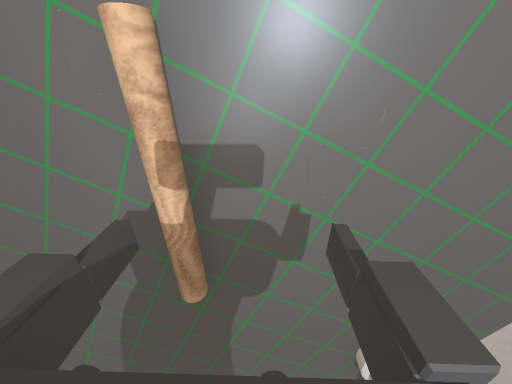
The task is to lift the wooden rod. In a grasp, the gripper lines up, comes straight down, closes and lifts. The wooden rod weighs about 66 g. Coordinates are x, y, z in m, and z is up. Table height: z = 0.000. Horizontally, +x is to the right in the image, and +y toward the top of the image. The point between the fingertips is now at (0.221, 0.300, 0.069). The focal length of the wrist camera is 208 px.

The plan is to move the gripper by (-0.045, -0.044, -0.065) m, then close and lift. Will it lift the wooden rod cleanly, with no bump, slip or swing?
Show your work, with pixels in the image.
Open fingertips: (136, 226) and (247, 228)
Their height above the table: 0.004 m
Way in: clear.
The fingers overlap it by 0.021 m from their tips.
Width at the pads: 0.026 m
Once gripped, the pads press on it head-on.
Weight: about 66 g
Center of mass: (171, 195), 0.037 m horizontally from the middle of where it's gripped
The pads can hold that.
Answer: Yes

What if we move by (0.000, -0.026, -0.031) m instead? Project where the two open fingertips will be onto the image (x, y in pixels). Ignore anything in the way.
(168, 235) and (309, 238)

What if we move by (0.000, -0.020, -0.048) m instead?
(176, 214) and (306, 217)
